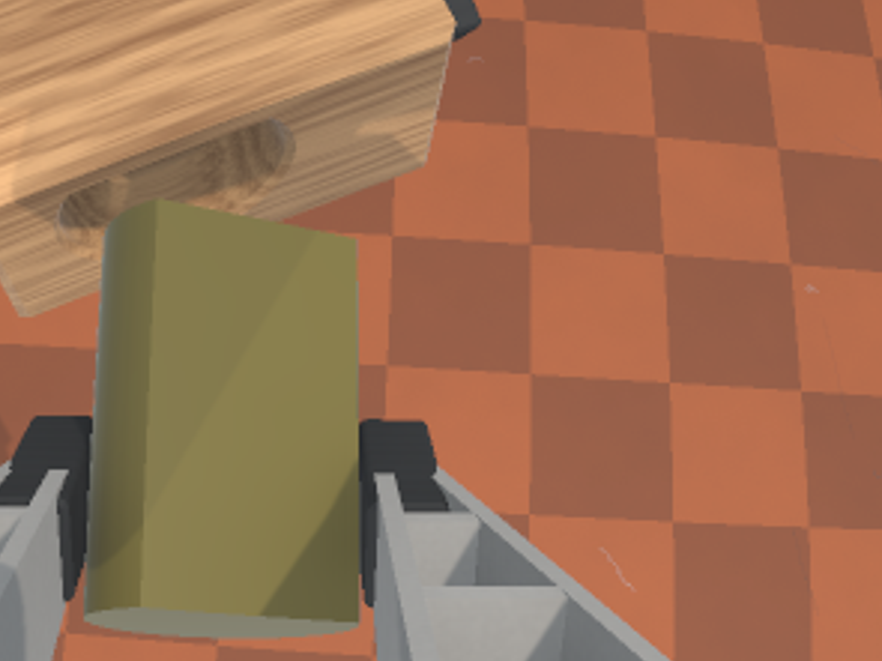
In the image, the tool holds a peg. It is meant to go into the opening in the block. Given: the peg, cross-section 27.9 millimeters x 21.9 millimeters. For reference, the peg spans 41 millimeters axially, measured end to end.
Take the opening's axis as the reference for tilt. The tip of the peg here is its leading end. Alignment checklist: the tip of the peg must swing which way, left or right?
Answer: left
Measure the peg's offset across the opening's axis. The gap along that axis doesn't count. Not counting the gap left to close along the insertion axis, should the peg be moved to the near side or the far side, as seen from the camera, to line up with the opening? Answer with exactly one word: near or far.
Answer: far
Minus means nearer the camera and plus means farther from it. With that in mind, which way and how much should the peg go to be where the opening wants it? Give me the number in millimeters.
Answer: +4.4 mm
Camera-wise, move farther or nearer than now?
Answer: Farther
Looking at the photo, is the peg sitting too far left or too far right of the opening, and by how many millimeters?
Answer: Too far right, 3.1 mm
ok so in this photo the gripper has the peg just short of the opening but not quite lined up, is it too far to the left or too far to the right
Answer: too far to the right
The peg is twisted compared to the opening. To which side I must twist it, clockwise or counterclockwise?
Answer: Counterclockwise
